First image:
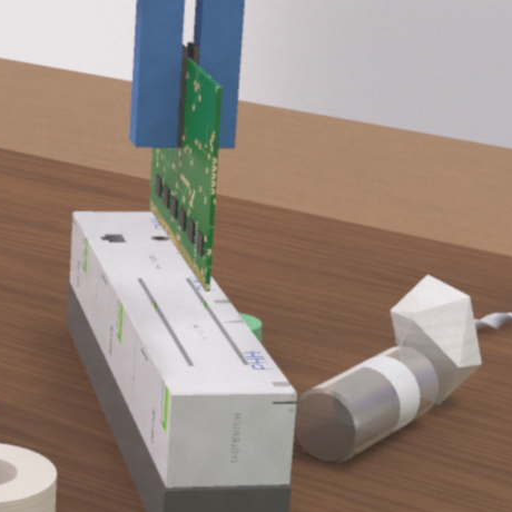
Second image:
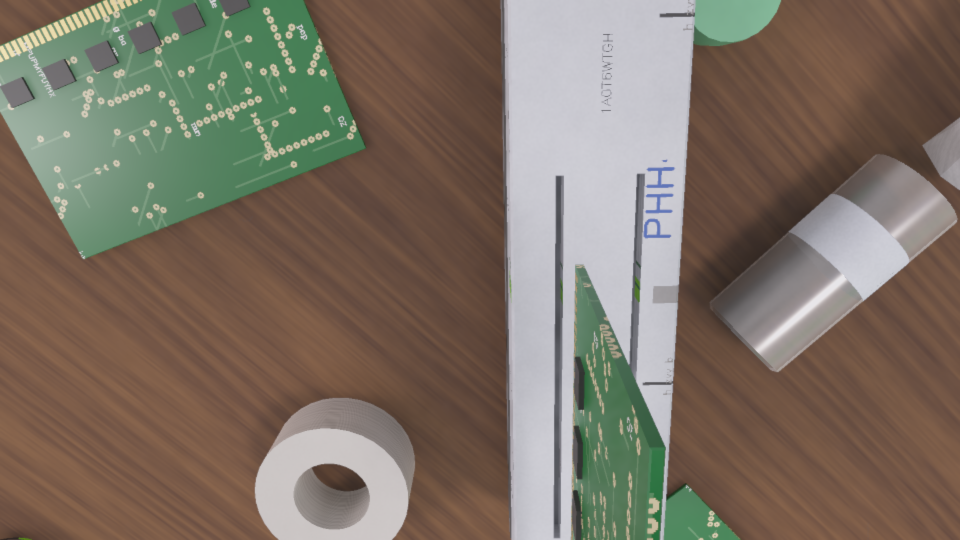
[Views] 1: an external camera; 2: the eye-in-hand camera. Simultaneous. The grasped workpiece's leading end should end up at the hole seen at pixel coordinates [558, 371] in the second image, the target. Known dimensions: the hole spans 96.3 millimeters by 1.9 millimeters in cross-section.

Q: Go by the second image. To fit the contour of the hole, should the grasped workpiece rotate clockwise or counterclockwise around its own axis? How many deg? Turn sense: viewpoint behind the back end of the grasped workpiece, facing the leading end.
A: 0.0°
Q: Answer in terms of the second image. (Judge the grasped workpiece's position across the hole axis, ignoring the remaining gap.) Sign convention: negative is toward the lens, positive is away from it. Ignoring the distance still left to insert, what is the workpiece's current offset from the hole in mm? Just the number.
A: 12.2
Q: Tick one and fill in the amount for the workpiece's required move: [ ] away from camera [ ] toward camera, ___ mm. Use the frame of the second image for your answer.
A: Toward camera, 12.2 mm
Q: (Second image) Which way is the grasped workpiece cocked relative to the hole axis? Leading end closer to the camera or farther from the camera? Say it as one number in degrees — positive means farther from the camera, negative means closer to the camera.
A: -0.6
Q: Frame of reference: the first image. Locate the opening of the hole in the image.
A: (163, 318)
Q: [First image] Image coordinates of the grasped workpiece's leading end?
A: (177, 247)
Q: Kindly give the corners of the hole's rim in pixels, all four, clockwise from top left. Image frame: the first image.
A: (137, 279), (142, 279), (193, 363), (187, 363)
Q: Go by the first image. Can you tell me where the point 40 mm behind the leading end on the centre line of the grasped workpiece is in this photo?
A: (183, 129)
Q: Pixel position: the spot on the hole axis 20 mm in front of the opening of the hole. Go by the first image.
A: (166, 263)
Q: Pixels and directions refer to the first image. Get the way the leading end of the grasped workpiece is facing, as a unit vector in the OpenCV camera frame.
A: [-0.05, 0.96, 0.29]
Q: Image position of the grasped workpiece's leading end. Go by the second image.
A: (575, 484)
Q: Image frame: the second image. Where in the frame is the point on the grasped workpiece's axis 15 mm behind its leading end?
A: (584, 531)
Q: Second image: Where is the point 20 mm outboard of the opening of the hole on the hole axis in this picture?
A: (567, 410)
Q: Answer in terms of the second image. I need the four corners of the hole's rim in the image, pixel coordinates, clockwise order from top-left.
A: (555, 185), (564, 184), (560, 531), (553, 531)
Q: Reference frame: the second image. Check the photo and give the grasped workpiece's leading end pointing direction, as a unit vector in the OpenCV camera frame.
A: [0.02, -0.29, 0.96]
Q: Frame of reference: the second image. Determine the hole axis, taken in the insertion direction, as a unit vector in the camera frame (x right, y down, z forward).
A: [0.01, -0.28, 0.96]
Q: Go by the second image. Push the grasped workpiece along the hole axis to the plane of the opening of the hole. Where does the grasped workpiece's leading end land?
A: (560, 416)
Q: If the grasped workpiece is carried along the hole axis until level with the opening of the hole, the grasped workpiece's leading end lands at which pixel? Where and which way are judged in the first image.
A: (172, 330)
